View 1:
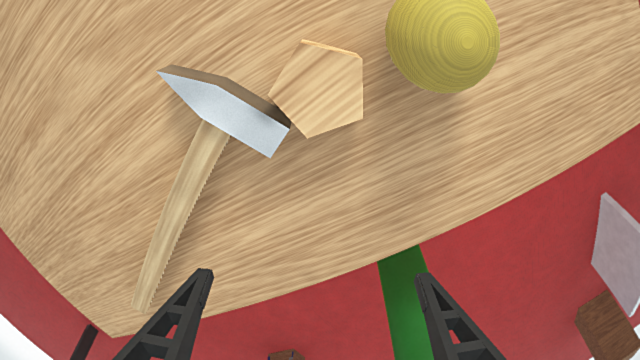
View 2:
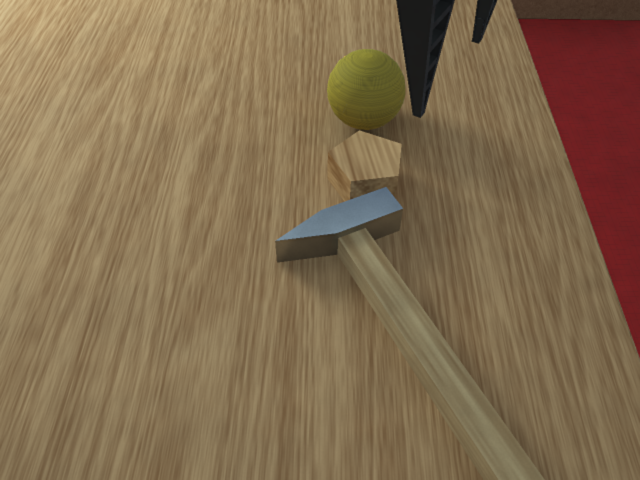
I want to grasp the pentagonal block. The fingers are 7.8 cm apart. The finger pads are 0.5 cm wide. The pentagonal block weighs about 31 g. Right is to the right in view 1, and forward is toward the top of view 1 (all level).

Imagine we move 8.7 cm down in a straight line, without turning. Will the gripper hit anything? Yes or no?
No
